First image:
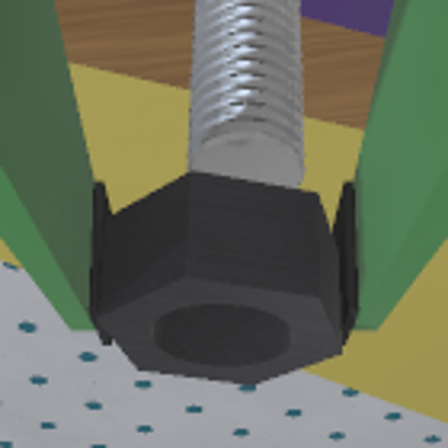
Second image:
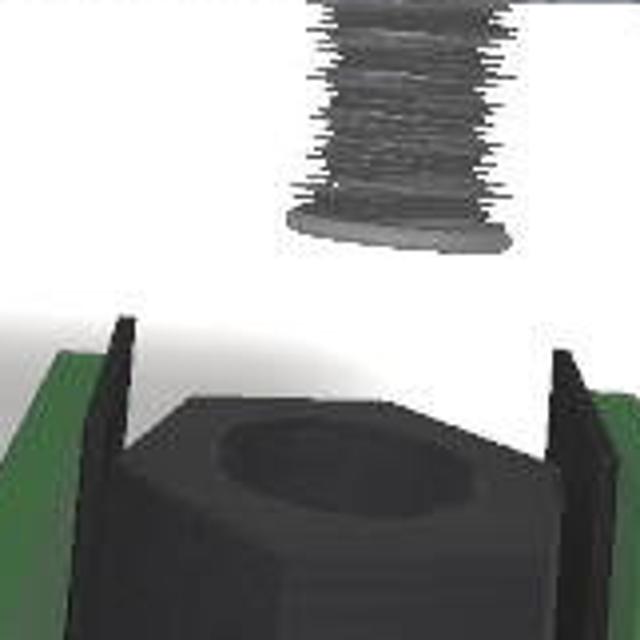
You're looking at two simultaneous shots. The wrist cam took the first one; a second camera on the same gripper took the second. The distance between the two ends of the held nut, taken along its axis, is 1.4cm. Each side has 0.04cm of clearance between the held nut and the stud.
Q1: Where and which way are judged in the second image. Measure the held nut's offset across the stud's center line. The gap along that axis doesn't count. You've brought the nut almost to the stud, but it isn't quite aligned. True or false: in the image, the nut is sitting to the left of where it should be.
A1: True
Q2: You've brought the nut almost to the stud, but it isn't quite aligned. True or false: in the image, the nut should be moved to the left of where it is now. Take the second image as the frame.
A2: False
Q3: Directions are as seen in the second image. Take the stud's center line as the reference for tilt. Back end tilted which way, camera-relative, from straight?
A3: Away from the camera.
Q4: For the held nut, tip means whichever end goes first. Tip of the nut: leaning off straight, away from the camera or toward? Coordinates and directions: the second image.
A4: Toward
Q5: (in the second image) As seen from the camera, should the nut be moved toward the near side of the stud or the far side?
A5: far
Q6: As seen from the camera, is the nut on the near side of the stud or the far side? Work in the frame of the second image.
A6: near
